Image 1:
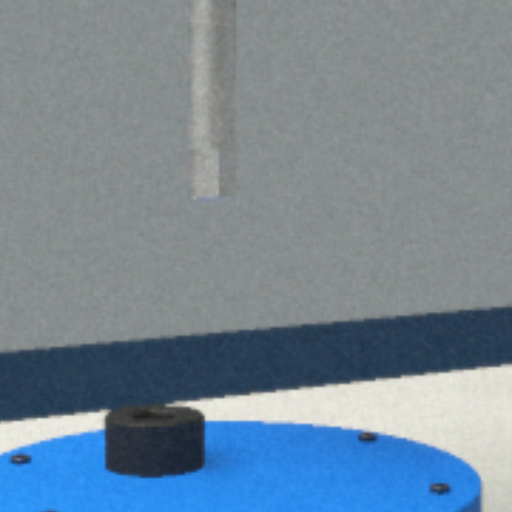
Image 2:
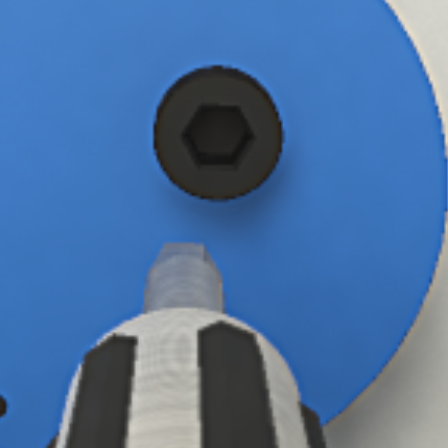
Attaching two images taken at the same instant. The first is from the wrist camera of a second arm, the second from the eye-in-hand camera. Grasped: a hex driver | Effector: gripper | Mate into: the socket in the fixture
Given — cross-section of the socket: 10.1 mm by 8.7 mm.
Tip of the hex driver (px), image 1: (212, 198)
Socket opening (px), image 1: (154, 414)
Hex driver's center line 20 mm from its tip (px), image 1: (211, 95)
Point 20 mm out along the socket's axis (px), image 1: (153, 316)
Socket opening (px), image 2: (218, 137)
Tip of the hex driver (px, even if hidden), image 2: (183, 273)
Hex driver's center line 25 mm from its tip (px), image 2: (183, 327)
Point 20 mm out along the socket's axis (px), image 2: (221, 159)
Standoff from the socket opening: 0.0436 m
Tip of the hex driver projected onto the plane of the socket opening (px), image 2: (184, 206)
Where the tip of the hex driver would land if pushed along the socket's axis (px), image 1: (213, 416)
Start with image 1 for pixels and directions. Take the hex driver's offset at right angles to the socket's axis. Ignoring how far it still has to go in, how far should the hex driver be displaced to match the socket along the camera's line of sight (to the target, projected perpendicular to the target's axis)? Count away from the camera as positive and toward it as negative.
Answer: +2.5 mm
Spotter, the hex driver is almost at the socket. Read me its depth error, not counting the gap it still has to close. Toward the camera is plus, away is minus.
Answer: +2.5 mm
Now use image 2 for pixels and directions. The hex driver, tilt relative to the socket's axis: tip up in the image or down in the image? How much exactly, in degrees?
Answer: 0°
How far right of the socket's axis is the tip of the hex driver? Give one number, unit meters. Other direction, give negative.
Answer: -0.0053
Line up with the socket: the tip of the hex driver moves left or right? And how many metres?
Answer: 0.0053 m right
